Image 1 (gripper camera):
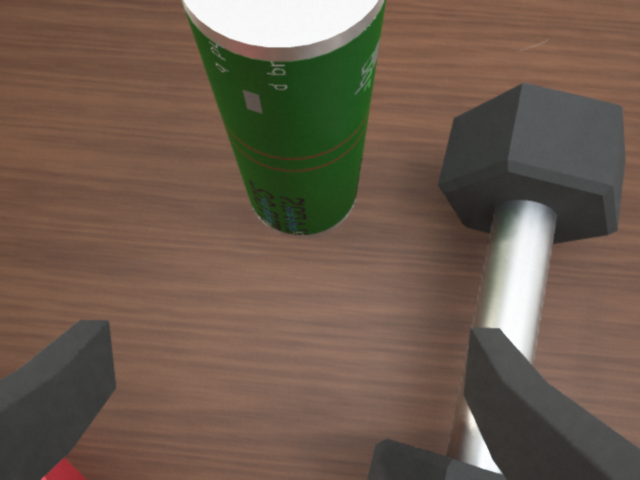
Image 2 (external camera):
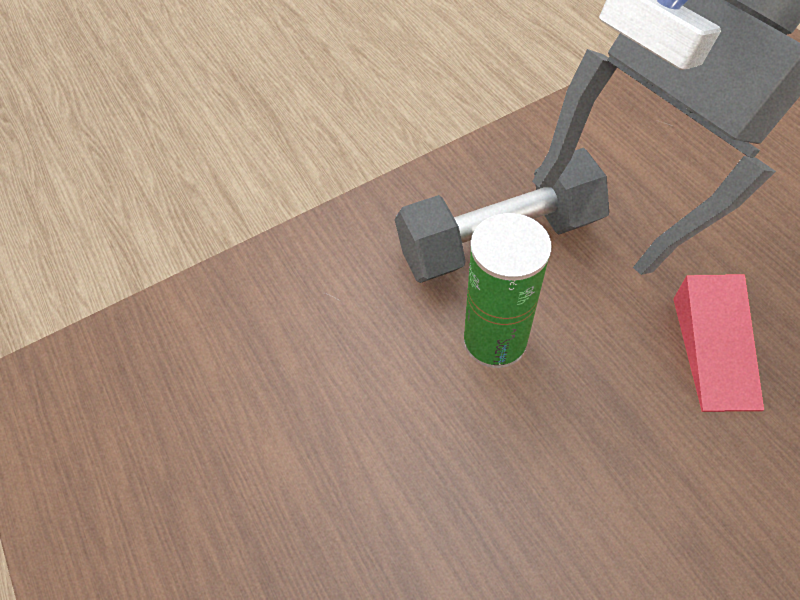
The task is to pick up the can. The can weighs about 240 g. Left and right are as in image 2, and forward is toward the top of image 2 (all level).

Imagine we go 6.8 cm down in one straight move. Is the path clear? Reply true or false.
false
